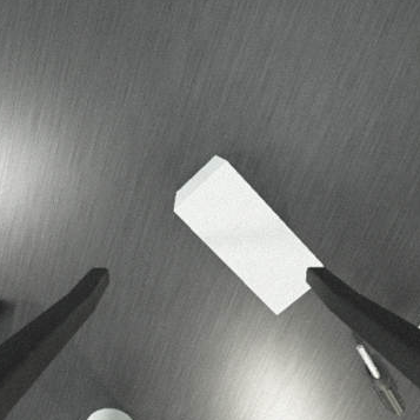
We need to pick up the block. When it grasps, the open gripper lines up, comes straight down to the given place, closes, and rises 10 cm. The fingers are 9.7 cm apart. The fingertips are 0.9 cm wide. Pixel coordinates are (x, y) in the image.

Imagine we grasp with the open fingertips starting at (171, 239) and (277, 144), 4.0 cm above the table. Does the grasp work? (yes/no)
yes
